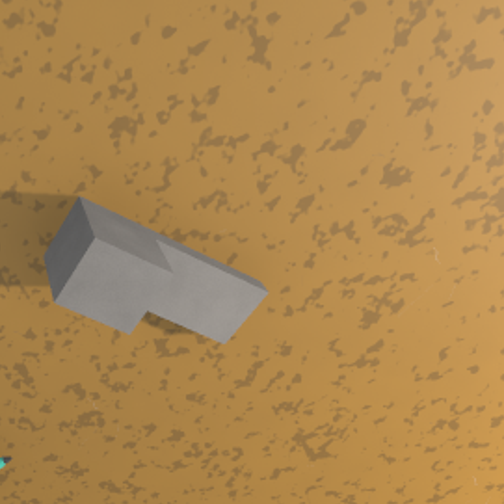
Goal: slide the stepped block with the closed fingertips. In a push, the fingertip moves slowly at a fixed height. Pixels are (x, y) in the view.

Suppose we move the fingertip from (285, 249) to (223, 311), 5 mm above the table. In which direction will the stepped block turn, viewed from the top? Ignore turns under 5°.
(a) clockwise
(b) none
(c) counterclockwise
a
